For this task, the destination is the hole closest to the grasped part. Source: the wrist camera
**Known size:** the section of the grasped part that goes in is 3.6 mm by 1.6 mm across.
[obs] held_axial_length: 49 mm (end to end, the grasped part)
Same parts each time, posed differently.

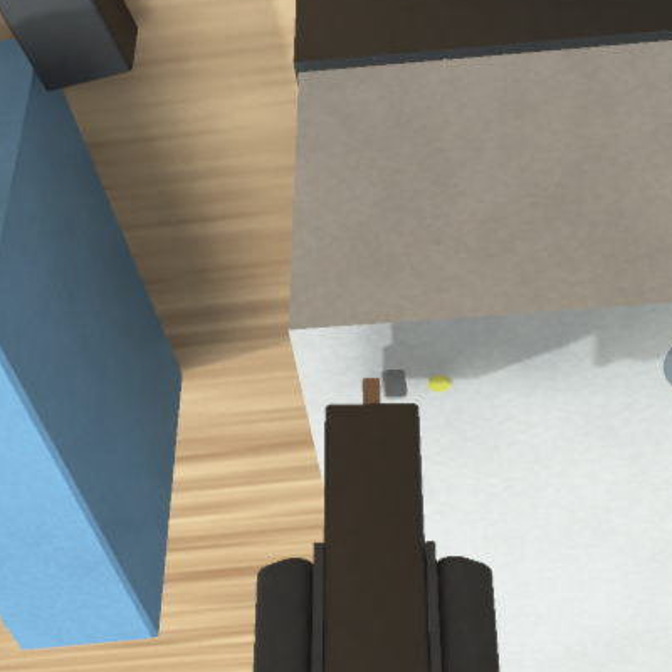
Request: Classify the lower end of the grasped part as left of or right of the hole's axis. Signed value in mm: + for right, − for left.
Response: -2.2
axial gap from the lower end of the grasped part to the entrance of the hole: 2.8 mm

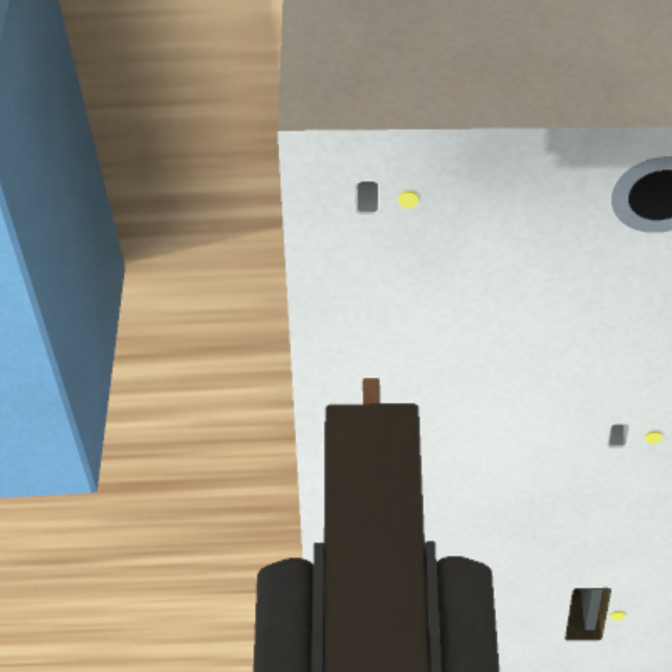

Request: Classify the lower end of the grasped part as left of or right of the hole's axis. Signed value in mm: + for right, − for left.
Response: 0.0
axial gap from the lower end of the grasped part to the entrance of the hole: 25.6 mm

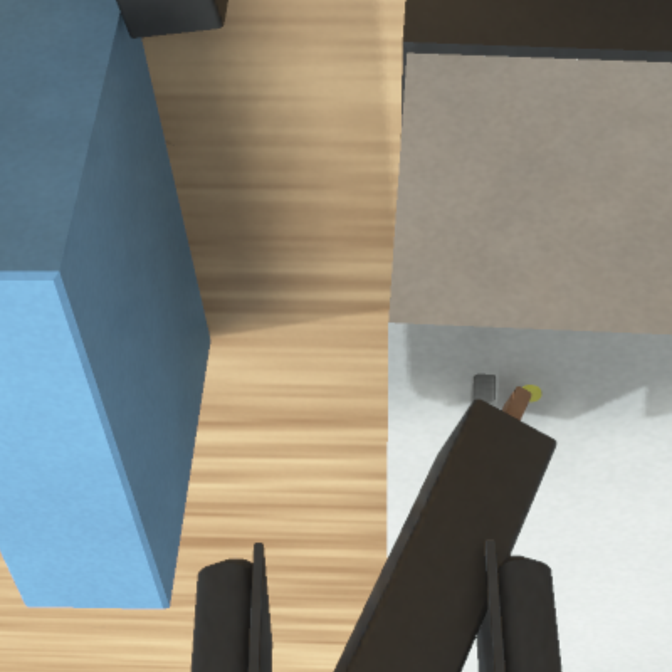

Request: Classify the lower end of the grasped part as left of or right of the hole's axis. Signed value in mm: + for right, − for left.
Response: +3.0
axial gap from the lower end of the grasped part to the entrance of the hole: 0.8 mm

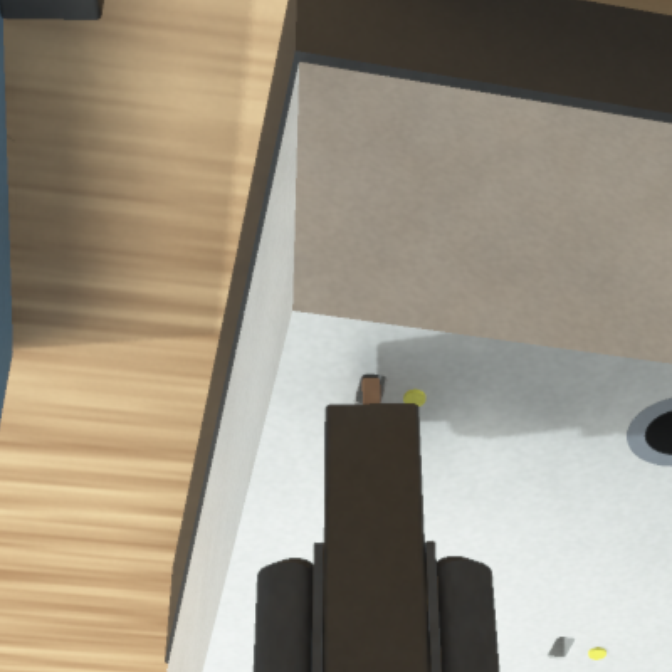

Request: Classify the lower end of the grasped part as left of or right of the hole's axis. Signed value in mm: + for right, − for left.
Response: 0.0
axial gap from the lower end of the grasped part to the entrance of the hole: 0.2 mm

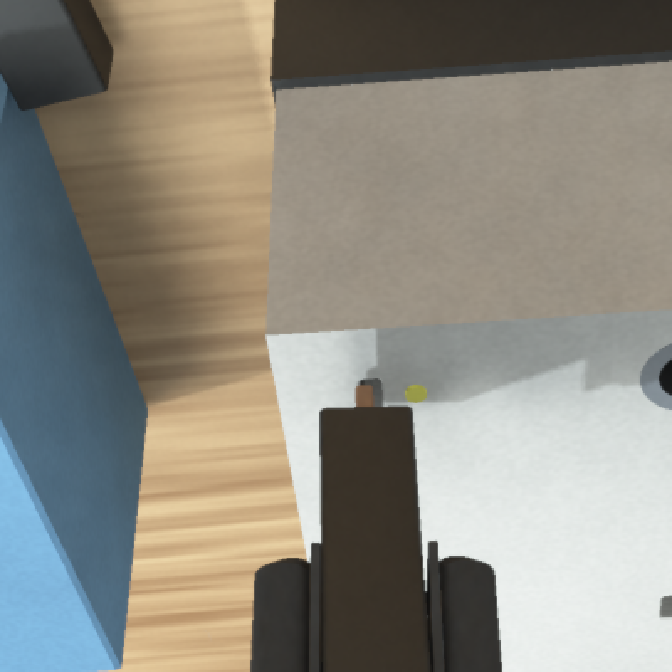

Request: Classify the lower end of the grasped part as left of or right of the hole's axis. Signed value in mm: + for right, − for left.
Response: -0.7
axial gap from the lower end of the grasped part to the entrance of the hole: 1.5 mm
